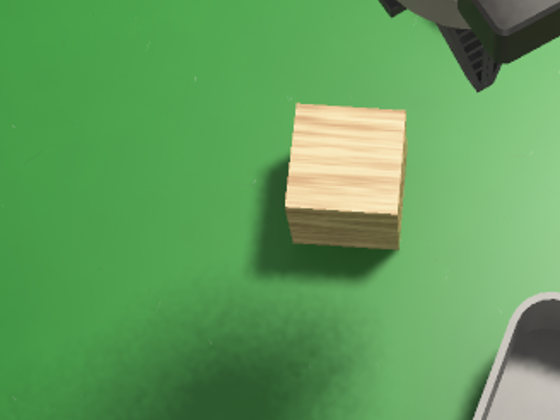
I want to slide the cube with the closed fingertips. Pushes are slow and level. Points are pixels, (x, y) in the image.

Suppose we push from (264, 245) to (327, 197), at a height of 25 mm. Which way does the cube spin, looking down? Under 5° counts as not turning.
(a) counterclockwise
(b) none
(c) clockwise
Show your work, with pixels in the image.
In the image, it goes mostly right.
The center of mass is at (348, 177).
The push's line passes through the center of mass.
Pushing right, through the center of mass, slides it with almost no turn.
Answer: b
